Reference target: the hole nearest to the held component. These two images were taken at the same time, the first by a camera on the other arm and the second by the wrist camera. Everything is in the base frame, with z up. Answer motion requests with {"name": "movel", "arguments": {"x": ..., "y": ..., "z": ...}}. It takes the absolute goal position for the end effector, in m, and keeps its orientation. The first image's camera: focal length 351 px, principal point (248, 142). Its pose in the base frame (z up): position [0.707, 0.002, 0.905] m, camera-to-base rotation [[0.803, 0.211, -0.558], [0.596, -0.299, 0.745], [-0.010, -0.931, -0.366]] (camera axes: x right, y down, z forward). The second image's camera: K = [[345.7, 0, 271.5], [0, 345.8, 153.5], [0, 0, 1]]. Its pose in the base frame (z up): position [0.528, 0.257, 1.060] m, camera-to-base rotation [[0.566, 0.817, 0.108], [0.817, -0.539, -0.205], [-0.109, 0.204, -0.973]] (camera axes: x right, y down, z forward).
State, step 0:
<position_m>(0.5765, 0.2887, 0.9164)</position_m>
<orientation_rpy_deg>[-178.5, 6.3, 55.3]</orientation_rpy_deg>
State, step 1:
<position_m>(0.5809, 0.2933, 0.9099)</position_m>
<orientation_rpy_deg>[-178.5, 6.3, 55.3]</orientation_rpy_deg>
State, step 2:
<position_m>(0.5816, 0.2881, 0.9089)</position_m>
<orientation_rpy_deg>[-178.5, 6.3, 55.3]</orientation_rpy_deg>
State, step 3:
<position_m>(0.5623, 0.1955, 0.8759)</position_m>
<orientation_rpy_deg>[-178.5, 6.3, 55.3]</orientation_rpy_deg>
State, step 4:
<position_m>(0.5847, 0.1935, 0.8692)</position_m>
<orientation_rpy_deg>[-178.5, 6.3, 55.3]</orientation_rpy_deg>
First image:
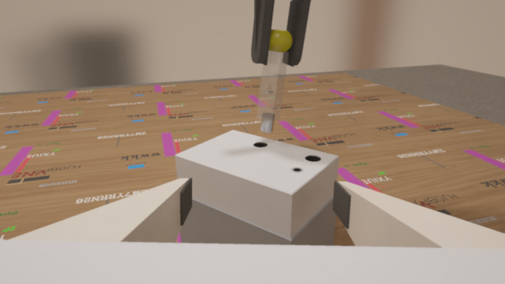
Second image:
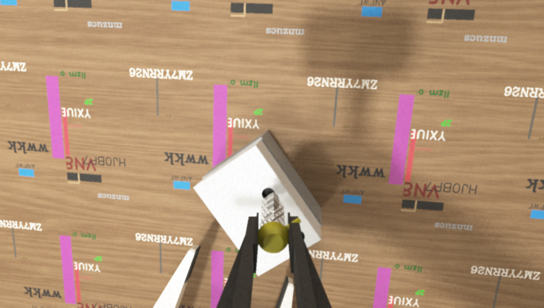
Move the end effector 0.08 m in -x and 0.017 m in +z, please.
{"name": "movel", "arguments": {"x": 0.5047, "y": 0.1935, "z": 0.8862}}
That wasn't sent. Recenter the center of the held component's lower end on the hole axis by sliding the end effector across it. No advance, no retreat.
{"name": "movel", "arguments": {"x": 0.5822, "y": 0.1898, "z": 0.8692}}
